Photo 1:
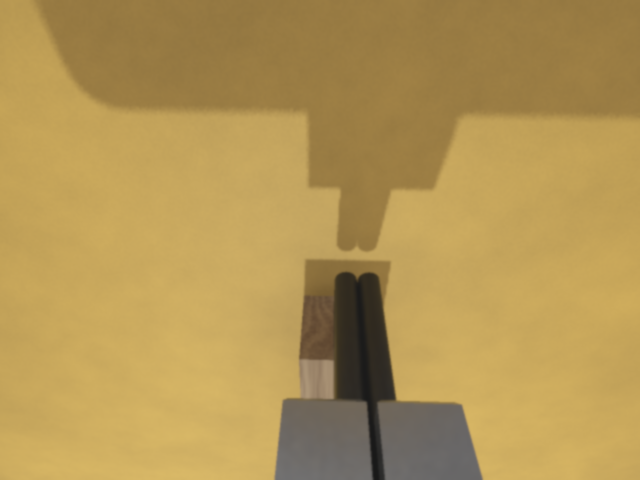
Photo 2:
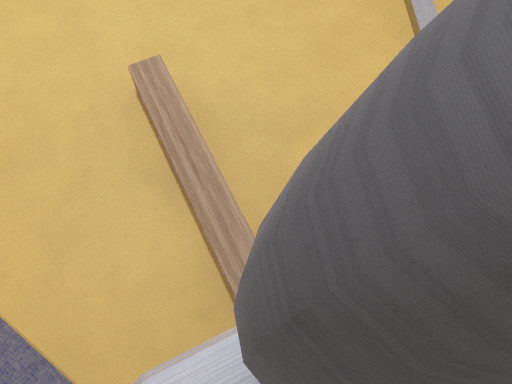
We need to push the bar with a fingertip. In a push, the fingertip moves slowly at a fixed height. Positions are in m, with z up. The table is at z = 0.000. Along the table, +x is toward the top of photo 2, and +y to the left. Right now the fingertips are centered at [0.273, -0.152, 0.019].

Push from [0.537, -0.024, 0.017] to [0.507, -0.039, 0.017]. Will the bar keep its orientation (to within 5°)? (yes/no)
yes
